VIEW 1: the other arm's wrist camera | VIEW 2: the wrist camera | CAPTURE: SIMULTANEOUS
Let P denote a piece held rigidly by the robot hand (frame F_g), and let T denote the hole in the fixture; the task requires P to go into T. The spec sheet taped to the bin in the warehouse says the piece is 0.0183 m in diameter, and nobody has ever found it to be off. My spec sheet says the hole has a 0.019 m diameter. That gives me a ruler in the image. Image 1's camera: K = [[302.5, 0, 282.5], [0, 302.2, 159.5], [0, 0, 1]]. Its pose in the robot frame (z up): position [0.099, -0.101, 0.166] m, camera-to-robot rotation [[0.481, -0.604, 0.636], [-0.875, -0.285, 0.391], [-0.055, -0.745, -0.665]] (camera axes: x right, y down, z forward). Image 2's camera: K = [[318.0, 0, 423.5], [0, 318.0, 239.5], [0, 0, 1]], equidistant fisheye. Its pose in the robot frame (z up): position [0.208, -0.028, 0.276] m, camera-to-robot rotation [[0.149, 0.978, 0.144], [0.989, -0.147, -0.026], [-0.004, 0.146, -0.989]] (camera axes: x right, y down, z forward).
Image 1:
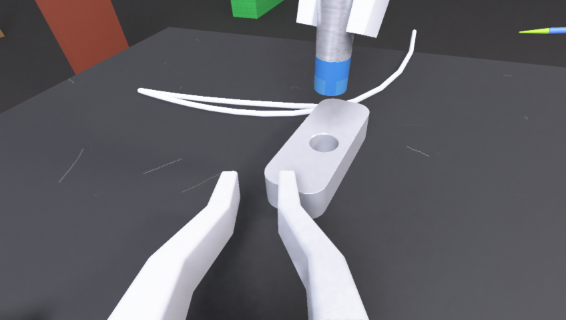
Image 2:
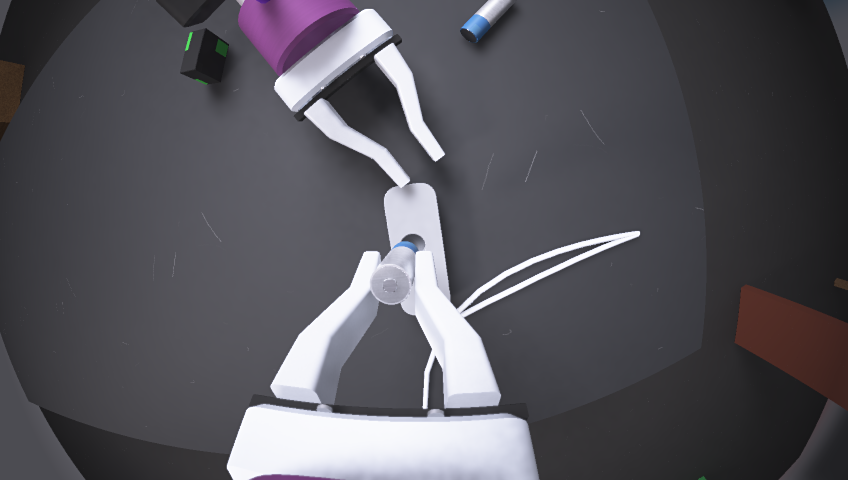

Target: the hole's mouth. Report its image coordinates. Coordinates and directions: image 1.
(323, 142)
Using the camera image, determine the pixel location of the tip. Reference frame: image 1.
(330, 88)
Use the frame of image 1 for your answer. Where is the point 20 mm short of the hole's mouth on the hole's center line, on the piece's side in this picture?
(325, 116)
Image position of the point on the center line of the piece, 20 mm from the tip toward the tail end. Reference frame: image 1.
(333, 53)
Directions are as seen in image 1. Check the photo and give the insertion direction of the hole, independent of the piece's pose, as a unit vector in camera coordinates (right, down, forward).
[0.05, 0.74, 0.67]
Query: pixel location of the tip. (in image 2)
(405, 255)
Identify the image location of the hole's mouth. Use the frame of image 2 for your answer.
(412, 246)
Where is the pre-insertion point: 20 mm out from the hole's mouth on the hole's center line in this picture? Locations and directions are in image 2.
(411, 251)
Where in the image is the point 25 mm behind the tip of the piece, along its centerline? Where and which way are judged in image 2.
(400, 264)
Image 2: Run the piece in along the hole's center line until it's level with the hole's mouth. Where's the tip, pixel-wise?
(408, 245)
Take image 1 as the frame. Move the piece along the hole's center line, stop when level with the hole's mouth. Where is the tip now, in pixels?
(327, 144)
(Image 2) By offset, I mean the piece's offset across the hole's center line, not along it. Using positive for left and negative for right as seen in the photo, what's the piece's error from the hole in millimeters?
+3.2 mm
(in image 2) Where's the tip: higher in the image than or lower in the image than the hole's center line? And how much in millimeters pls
higher, 1.1 mm
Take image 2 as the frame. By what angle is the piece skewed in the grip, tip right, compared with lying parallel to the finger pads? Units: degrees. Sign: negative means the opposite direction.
2
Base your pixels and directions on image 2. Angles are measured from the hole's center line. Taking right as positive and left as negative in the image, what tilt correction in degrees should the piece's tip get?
-2°
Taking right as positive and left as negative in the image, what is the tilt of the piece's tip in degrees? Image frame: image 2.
2°
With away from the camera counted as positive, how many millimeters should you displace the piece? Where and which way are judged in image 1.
2.5 mm
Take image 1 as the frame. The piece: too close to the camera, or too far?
Too close
